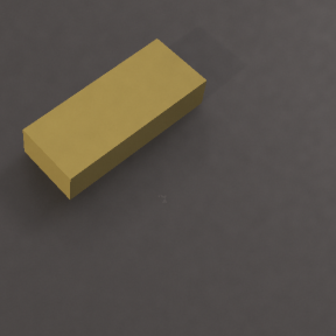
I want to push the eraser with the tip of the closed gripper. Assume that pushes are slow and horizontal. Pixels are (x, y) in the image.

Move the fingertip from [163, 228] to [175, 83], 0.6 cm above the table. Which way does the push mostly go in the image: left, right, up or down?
up

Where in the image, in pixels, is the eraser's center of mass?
[115, 115]

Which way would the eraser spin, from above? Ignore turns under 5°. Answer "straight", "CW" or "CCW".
CCW
